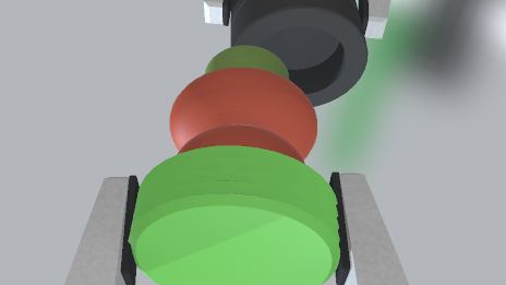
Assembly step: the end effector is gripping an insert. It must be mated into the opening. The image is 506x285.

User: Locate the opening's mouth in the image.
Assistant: (299, 62)
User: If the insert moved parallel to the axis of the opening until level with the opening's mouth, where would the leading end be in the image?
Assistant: (246, 60)
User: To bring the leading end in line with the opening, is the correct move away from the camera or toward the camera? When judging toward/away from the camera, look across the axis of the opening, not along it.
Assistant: Away
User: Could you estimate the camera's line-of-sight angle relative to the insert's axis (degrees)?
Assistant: 42 deg
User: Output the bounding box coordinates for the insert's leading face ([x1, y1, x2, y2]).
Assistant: [207, 45, 287, 105]
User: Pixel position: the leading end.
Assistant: (247, 76)
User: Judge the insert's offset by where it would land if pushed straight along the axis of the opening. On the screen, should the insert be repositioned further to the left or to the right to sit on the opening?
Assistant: It should be repositioned further to the right.
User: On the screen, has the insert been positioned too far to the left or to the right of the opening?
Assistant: It has been positioned too far to the left.
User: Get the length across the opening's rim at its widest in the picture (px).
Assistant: 92 px
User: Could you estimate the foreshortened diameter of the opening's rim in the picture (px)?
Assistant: 68 px
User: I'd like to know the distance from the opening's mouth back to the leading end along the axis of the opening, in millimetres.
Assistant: 5.4 mm
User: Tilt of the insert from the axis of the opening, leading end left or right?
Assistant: Right
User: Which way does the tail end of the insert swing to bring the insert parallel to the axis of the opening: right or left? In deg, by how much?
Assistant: Right, 3 deg
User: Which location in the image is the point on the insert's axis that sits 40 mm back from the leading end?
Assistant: (236, 226)
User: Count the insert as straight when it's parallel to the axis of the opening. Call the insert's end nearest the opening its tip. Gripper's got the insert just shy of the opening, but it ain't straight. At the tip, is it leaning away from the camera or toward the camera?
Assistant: Away
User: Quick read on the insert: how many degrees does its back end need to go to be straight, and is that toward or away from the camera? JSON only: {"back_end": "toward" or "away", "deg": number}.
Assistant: {"back_end": "away", "deg": 2}
